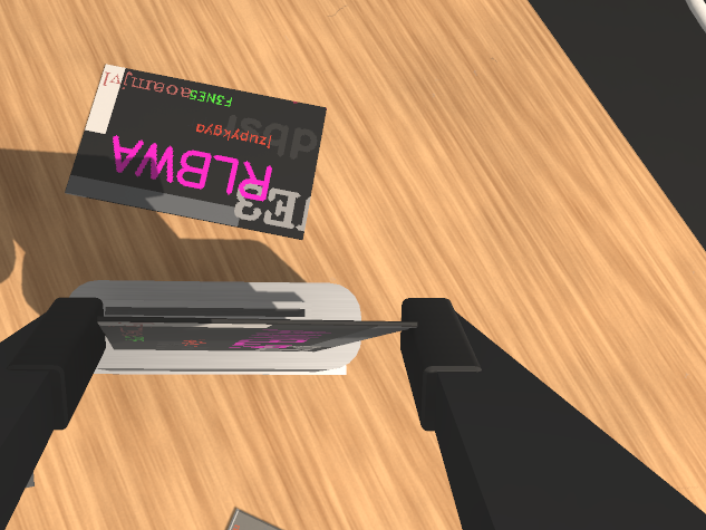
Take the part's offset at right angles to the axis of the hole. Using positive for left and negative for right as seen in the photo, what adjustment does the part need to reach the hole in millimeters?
+3.2 mm
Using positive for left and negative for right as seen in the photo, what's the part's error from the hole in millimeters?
-3.2 mm
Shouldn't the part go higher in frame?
Yes
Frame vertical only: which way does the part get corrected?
Toward the top
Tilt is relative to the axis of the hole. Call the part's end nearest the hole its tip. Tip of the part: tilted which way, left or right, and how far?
6° to the left
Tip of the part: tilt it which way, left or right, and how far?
6° to the right
